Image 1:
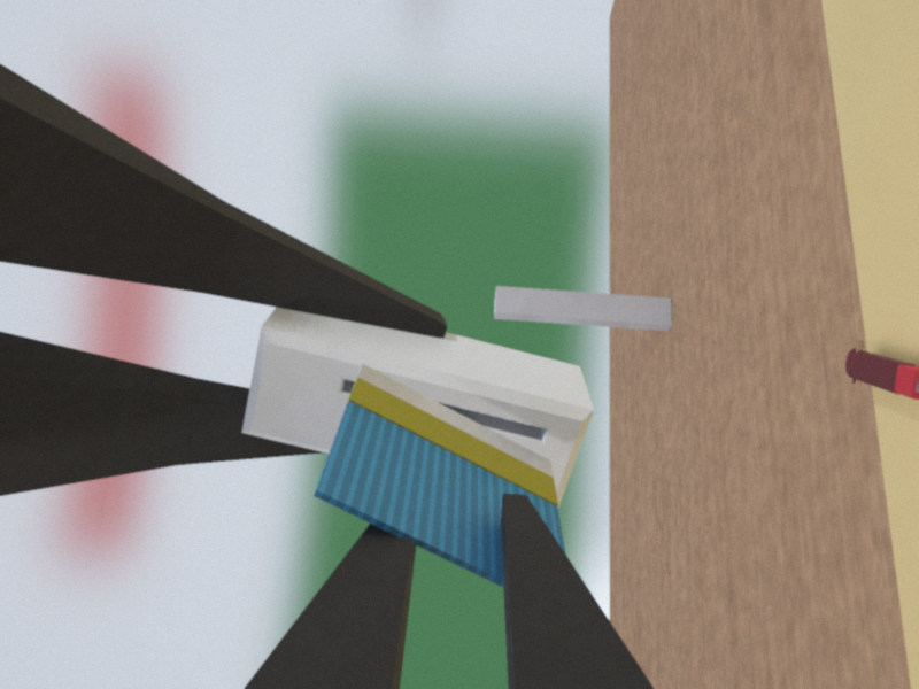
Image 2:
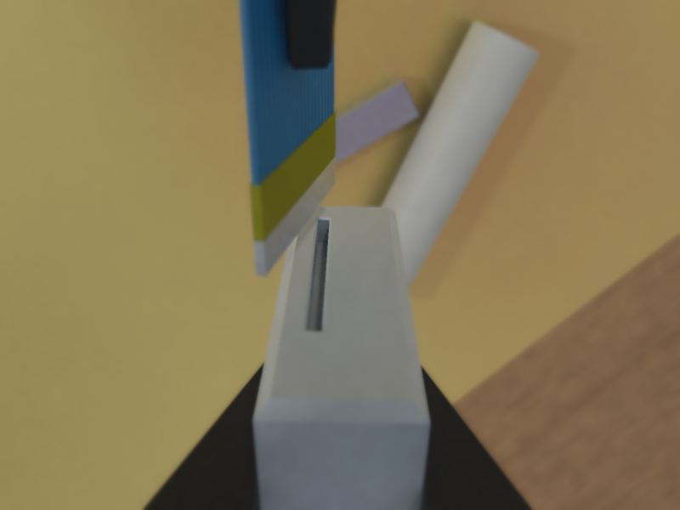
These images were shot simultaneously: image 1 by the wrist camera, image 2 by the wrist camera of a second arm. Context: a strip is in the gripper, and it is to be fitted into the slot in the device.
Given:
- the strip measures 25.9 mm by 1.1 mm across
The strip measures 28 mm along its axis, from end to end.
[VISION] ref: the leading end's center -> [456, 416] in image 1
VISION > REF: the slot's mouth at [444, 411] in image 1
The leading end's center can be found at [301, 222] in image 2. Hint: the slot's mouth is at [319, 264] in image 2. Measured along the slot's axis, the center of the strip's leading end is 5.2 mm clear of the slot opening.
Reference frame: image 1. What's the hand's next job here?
Twist the strip 15 degrees counterclockwise, as seen from its back end. Shift the strip 1.6 mm left and 1.9 mm away from the camera. Then slide it straight in.
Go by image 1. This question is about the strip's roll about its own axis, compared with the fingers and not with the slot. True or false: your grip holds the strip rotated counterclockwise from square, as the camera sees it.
False
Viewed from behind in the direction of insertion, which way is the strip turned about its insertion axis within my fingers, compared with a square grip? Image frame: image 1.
Clockwise
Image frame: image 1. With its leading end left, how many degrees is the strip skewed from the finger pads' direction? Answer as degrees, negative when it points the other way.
0
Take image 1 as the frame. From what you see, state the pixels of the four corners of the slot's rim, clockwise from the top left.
[343, 380], [545, 430], [542, 441], [341, 392]
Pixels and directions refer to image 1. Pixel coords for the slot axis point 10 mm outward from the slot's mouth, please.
[440, 448]
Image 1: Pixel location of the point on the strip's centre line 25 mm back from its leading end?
[449, 538]
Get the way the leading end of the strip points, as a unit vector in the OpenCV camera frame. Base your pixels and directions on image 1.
[0.02, -0.36, 0.93]
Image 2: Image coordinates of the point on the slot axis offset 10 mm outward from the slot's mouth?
[318, 189]
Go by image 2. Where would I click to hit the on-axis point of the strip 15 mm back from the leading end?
[298, 97]
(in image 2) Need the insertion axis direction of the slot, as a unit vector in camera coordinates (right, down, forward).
[-0.01, 0.87, 0.49]
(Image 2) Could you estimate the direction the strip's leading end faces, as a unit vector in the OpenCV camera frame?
[-0.01, 0.87, 0.49]
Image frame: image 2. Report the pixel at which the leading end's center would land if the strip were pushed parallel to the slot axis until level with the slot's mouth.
[302, 259]
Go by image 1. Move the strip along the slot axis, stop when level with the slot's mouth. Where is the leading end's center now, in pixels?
[457, 398]
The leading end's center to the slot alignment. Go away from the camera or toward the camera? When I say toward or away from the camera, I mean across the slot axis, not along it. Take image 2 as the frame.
toward
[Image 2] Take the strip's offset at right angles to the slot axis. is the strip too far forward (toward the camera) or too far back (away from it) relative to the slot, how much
too far back, 1.3 mm
